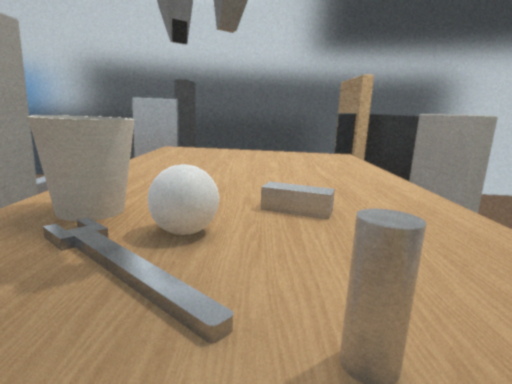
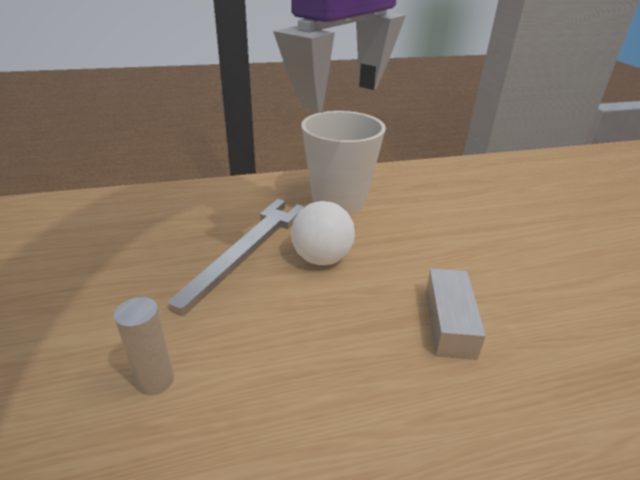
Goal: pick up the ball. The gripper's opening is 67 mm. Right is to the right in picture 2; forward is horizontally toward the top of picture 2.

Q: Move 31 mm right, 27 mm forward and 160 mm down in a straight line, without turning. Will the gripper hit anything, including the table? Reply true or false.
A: true
